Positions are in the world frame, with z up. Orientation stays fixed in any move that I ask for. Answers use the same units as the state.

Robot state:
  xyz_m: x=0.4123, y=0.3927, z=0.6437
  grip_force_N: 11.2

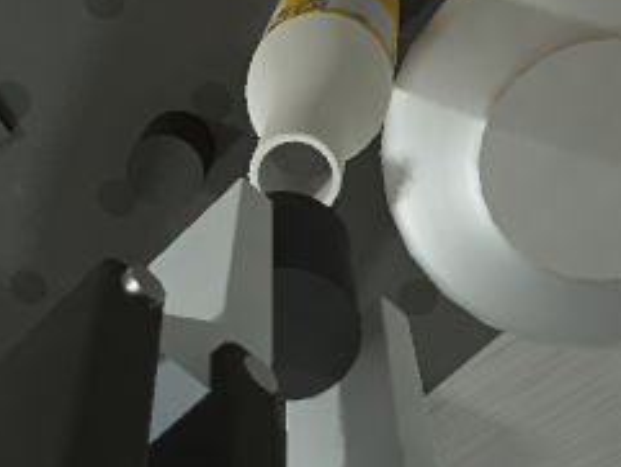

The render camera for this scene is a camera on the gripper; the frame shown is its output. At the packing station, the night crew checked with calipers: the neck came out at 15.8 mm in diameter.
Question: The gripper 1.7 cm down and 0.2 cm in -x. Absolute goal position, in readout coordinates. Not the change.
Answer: x=0.4103, y=0.3927, z=0.6267
